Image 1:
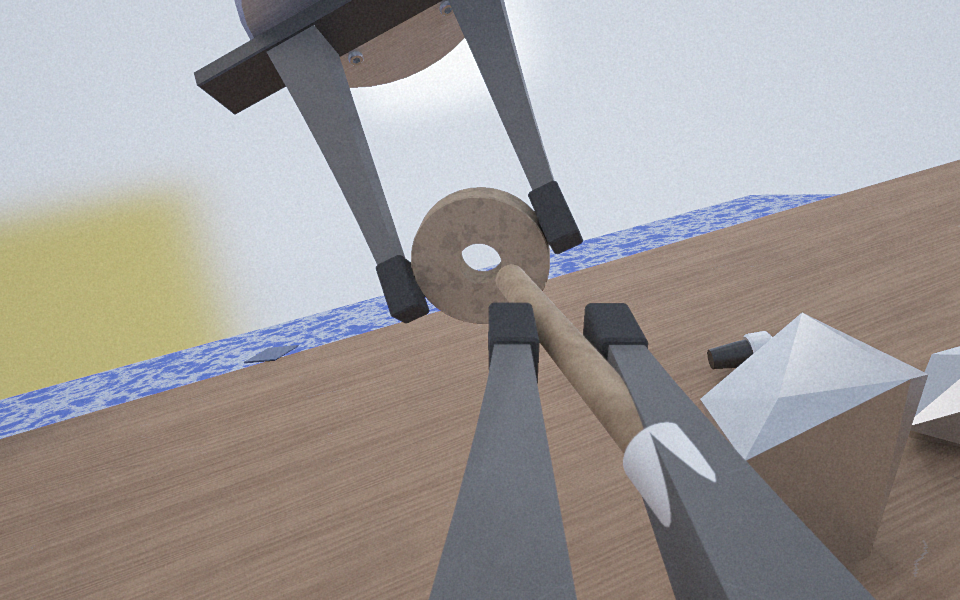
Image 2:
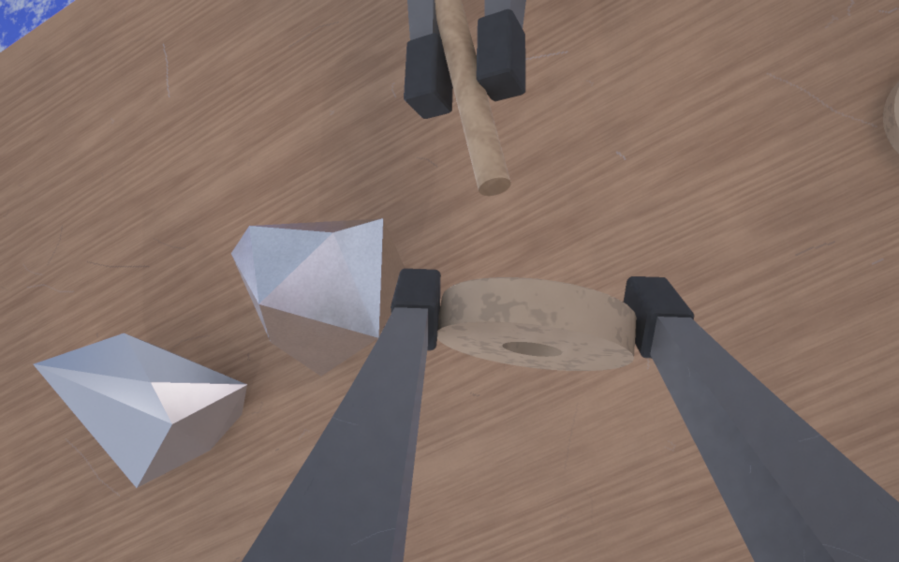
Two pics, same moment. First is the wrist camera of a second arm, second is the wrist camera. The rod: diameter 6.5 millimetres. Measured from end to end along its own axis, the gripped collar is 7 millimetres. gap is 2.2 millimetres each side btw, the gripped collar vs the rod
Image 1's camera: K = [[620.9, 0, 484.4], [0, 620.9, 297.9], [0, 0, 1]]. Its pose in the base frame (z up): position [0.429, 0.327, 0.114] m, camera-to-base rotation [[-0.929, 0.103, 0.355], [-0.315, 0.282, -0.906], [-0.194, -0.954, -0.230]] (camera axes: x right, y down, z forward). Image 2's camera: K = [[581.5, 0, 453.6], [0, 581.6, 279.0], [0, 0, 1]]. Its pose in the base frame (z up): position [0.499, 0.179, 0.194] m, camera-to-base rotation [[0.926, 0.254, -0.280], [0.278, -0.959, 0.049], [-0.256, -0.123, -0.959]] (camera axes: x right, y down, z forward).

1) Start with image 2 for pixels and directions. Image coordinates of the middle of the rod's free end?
[494, 187]
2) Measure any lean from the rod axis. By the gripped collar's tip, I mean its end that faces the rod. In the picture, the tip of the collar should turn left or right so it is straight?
left
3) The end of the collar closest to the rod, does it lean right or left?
It leans right.
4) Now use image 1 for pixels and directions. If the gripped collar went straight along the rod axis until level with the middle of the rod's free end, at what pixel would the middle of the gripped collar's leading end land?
[507, 300]
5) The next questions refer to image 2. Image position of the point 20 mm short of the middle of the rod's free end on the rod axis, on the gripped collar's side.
[518, 280]
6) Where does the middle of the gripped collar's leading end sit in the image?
[536, 309]
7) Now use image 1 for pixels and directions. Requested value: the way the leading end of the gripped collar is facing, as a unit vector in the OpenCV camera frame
[-0.08, 0.46, -0.88]
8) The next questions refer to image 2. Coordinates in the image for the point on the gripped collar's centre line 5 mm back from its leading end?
[533, 336]
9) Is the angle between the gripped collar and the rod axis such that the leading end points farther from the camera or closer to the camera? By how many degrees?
0°
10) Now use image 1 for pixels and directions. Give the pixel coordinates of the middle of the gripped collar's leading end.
[479, 263]
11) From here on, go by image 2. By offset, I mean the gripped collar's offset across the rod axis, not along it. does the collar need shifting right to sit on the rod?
no
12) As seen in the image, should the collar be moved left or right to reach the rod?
Left
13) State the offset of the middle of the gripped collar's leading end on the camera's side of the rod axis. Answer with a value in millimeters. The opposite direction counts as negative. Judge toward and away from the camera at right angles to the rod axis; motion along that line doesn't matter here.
-4.8
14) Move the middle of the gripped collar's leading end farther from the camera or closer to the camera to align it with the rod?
Closer
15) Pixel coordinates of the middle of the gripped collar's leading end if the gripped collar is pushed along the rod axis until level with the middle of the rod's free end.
[506, 196]
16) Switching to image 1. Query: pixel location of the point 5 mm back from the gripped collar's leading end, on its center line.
[481, 255]
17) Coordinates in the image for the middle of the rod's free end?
[510, 278]
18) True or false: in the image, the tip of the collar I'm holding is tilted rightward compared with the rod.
False
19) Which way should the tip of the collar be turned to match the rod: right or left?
Right
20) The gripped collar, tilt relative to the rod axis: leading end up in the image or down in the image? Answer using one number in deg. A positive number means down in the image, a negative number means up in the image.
5
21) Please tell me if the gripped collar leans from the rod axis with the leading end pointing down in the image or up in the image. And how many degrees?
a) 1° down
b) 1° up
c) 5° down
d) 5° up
c
